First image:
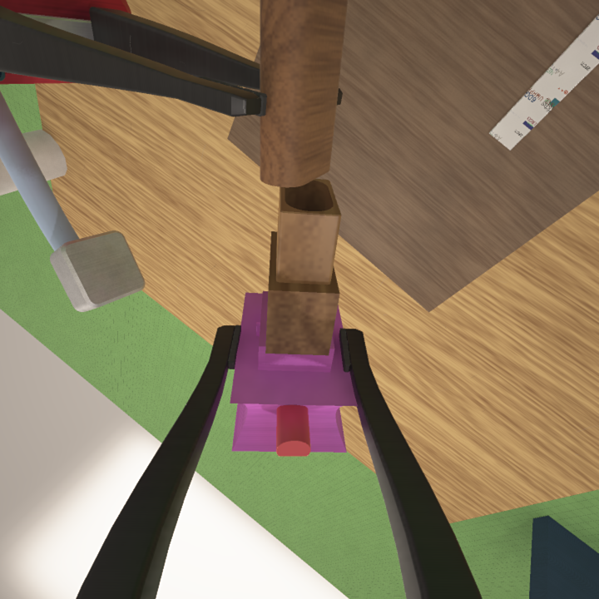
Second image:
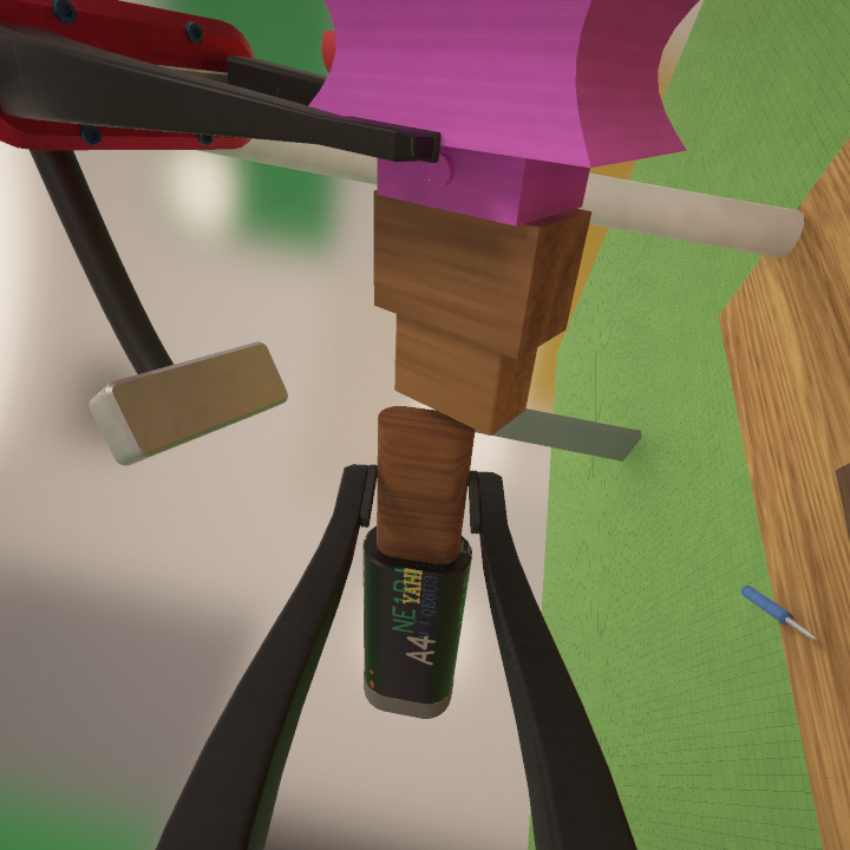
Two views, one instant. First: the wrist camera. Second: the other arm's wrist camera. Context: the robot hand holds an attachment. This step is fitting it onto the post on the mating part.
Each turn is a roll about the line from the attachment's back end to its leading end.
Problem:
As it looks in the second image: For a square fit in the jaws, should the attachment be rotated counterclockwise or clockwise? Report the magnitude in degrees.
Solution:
Counterclockwise, 2°
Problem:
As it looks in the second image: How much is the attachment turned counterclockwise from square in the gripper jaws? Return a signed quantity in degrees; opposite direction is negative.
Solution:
-2
